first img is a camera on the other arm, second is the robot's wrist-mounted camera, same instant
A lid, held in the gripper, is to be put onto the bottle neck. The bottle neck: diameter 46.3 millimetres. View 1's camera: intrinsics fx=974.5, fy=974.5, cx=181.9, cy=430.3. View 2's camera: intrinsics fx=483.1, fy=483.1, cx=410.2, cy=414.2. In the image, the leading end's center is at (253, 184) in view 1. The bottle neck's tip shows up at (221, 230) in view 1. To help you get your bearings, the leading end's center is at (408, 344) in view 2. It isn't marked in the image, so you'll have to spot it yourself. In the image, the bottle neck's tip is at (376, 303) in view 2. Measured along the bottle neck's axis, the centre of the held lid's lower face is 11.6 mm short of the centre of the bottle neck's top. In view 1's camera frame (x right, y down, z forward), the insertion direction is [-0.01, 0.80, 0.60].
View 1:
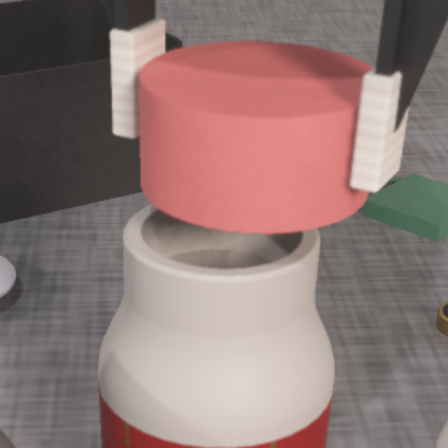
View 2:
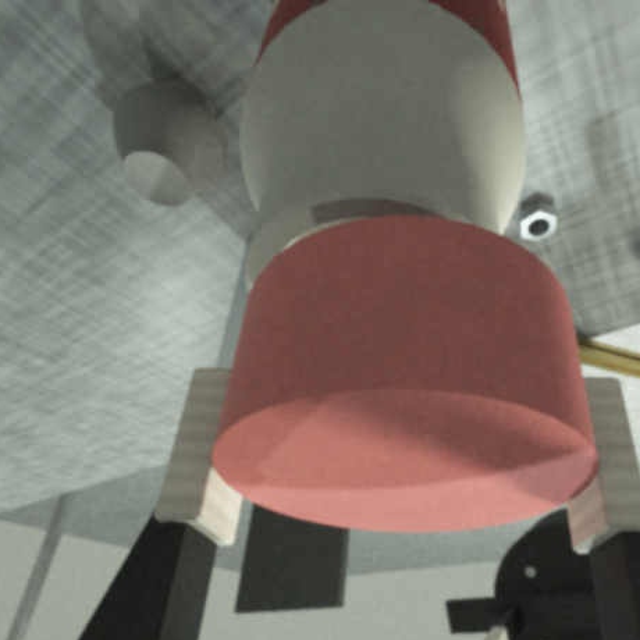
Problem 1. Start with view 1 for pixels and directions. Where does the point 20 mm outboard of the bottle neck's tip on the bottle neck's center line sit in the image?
(225, 147)
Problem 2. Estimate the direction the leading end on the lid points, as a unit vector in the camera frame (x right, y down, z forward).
[-0.01, 0.80, 0.60]
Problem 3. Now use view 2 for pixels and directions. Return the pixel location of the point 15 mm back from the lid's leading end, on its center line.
(406, 425)
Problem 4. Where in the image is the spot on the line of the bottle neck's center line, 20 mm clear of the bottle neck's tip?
(370, 398)
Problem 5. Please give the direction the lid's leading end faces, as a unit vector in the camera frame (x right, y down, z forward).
[0.02, -0.88, 0.47]
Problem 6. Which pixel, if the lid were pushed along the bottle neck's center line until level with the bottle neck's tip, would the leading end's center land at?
(409, 291)
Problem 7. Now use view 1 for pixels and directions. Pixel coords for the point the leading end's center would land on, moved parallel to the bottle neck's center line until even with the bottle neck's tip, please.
(251, 231)
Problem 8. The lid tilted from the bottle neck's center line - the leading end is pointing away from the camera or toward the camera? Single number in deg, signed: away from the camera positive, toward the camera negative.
0
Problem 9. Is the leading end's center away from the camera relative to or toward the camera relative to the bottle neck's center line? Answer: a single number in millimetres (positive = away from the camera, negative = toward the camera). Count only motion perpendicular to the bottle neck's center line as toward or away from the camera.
0.5
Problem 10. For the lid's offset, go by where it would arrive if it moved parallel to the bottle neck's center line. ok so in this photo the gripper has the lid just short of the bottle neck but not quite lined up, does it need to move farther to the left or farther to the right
farther to the left
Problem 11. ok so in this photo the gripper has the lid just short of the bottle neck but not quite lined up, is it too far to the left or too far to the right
too far to the right
